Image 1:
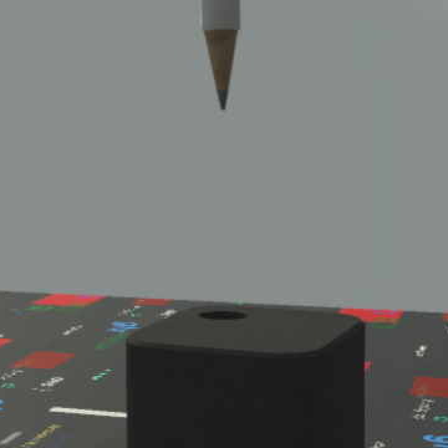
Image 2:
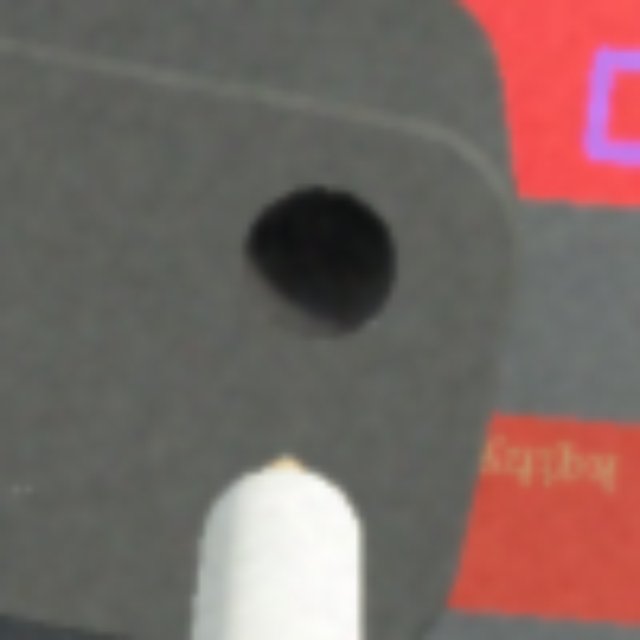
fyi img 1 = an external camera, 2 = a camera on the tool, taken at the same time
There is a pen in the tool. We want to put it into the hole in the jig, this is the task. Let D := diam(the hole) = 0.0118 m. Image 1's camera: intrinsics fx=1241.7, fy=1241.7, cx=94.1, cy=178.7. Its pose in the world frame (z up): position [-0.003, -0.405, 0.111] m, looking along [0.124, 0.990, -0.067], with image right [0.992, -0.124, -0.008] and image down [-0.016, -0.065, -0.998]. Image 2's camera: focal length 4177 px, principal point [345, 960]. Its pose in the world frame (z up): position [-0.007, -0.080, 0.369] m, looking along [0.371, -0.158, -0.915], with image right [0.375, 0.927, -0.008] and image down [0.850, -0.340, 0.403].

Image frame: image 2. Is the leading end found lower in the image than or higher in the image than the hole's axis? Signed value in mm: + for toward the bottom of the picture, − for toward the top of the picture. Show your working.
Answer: Leading end at [284, 462], hole at [319, 264]
Gap along the axis ≈ 49.6 mm
Pushed straight in, it lands at [298, 269]
Its miss has a component of 5.2 px toward the bottom of the picture
Scale that way ≈ 12.98 px/mm
Offset = 5.2 / 12.98 = 0.4 mm
So: 0.4

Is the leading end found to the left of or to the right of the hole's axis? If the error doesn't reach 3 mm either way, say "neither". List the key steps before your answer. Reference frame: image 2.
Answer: Leading end at [284, 462], hole at [319, 264]
Gap along the axis ≈ 49.6 mm
Pushed straight in, it lands at [298, 269]
Its miss has a component of 20.6 px left
Scale that way ≈ 13.22 px/mm
Offset = 20.6 / 13.22 = 1.6 mm
So: neither

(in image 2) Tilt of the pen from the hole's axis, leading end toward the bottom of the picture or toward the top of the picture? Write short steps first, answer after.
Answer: Leading end at [284, 462]
30 mm back along its center line: [277, 600]
If it were straight, that would be at [274, 613]
The difference has a component of 13.3 px toward the top of the picture
At about 16.31 px/mm, that's 13.3 / 16.31 = 0.8 mm
Its tail end leans asin(0.8 / 30) = 2° that way, so its leading end points toward the bottom of the picture
So: Down
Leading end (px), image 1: [223, 109]
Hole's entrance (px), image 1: [222, 315]
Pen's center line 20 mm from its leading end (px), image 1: [220, 25]
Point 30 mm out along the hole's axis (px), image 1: [222, 191]
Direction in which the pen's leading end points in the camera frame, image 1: [0.03, 1.00, 0.05]
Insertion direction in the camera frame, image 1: [0.01, 1.00, 0.07]
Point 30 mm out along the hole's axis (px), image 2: [313, 372]
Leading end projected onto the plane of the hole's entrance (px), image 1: [223, 316]
